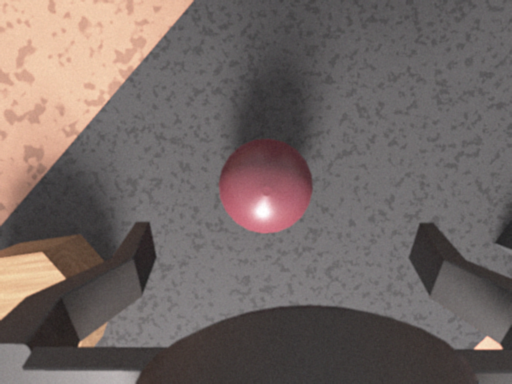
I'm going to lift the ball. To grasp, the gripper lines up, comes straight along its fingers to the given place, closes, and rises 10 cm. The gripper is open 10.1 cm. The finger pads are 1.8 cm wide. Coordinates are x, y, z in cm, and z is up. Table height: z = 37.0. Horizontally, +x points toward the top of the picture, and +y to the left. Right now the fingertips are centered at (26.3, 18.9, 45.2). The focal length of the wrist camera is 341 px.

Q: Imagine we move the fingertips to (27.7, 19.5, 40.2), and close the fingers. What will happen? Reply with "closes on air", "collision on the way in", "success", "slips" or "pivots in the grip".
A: success
